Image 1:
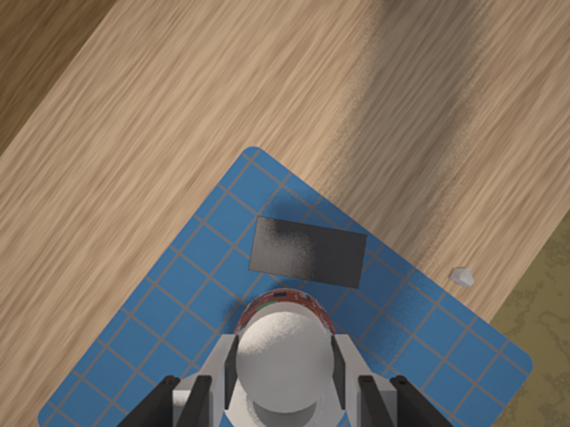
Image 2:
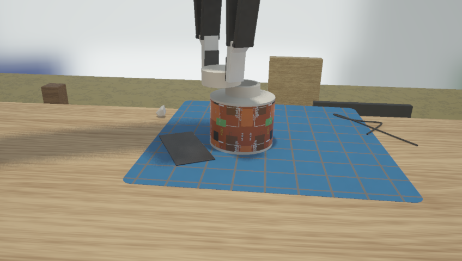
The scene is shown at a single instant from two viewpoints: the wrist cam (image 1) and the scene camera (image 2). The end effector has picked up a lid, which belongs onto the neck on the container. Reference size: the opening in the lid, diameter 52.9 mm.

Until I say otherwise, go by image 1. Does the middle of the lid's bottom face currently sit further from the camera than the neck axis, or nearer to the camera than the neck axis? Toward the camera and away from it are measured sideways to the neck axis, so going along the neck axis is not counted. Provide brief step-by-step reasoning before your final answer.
Image 1: leading end at [284, 345], neck at [284, 399]
Image 2: leading end at [221, 83], neck at [242, 82]
Let g be the gap along the axis, d the offset away from image 1's camera, and s the offset to the right in image 1
s ≈ 0.0 mm
In image 1 it looks -29.1 mm out along the axis: 0.55 g + 0.83 d = -29.1
In image 2 it looks -1.5 mm out along the axis: 0.97 g + 0.13 d + 0.19 s = -1.5
Solving: g = 3.5 mm, d = -37.4 mm
Answer: nearer
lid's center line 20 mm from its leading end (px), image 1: [285, 360]
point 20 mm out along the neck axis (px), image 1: [284, 422]
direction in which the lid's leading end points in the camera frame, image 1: [0.00, 0.05, 1.00]
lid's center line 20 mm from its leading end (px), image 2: [221, 69]
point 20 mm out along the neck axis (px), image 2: [243, 69]
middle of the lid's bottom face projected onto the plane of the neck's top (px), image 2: [221, 85]
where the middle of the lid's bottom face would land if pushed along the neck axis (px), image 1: [284, 343]

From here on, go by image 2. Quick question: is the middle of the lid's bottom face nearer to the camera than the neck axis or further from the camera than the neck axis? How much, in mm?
nearer, 20.0 mm
